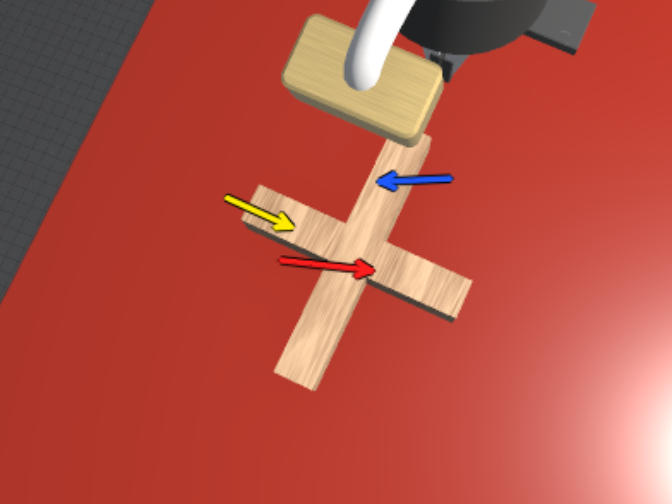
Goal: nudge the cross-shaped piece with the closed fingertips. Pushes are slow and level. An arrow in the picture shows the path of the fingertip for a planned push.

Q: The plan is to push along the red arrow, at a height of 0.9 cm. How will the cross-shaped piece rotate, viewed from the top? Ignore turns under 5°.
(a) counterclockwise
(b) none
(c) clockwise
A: a
